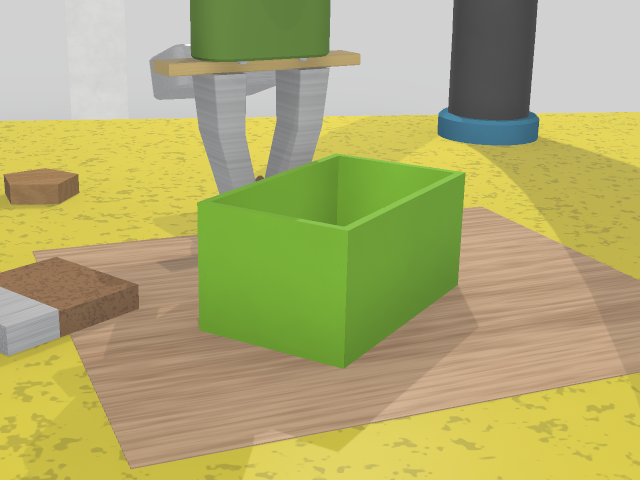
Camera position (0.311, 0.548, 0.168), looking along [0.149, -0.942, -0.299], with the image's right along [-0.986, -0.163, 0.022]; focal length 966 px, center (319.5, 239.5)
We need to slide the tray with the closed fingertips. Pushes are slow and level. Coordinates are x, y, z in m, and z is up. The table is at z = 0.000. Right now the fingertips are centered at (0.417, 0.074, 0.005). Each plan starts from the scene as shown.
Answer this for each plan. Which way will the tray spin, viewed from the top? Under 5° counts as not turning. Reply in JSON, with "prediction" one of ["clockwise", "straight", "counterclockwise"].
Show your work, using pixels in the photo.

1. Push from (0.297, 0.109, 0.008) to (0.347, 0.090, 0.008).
Center of mass: (338, 258)
Path: (490, 293) to (390, 272)
Looking along the push, its line passes 0.037 m right of the center of mass.
Pushing on the right turns it counterclockwise.
Answer: {"prediction": "counterclockwise"}

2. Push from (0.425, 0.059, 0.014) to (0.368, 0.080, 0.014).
Center of mass: (338, 258)
Path: (253, 232) to (351, 251)
Looking along the push, its line passes 0.039 m left of the center of mass.
Pushing on the left turns it clockwise.
Answer: {"prediction": "clockwise"}

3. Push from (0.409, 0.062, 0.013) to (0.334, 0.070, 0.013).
Center of mass: (338, 258)
Path: (280, 238) to (419, 252)
Looking along the push, its line passes 0.055 m left of the center of mass.
Pushing on the left turns it clockwise.
Answer: {"prediction": "clockwise"}

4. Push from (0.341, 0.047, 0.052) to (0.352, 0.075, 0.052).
Center of mass: (338, 258)
Path: (412, 168) to (386, 179)
Looking along the push, its line passes 0.001 m right of the center of mass.
That leaves almost no lever to turn it.
Answer: {"prediction": "straight"}
